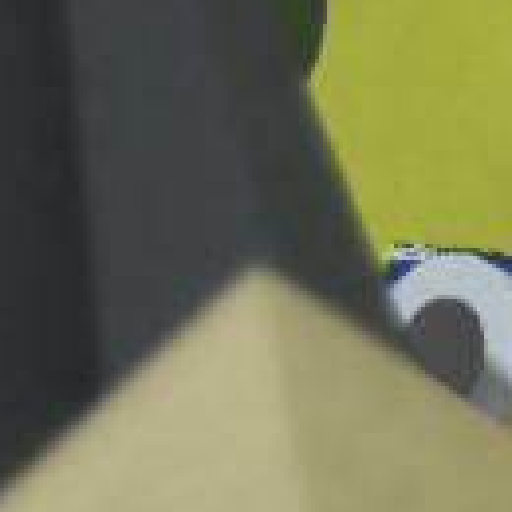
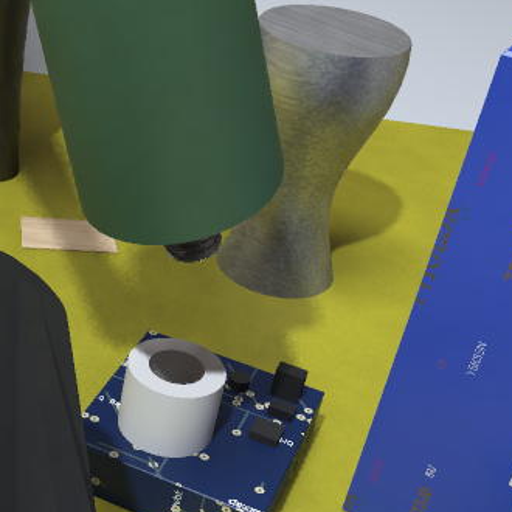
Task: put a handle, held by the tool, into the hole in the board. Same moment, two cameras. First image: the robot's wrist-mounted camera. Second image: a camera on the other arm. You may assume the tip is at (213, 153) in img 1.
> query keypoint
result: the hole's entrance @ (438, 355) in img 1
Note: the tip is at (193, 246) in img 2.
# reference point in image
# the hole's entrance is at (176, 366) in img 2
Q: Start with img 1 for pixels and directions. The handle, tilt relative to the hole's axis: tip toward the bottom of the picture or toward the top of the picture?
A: down
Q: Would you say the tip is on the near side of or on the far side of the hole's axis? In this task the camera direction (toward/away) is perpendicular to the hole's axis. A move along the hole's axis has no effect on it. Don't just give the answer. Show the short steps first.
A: Img 1: tip at (213, 153), hole at (438, 355)
Img 2: tip at (193, 246), hole at (176, 366)
Let g be the gap along the axis, d the offset away from img 1's camera, and s the offset downward in img 1
s ≈ -6.6 mm
In img 1 it looks 23.4 mm out along the axis: 0.71 g + 0.7 d + 0.02 s = 23.4
In img 2 it looks 21.0 mm out along the axis: 0.81 g - 0.29 d + 0.51 s = 21.0
Solving: g = 30.9 mm, d = 2.3 mm
So: far side
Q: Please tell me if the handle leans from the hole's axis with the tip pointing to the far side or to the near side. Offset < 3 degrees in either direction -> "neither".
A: far side
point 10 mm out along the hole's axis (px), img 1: (362, 317)
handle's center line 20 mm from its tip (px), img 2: (173, 149)
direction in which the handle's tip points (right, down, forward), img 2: [0.27, 0.74, 0.62]
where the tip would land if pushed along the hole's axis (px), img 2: (165, 385)
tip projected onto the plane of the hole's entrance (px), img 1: (452, 281)
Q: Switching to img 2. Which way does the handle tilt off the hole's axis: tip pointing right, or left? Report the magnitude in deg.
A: 18 degrees right
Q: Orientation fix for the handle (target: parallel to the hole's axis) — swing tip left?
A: yes
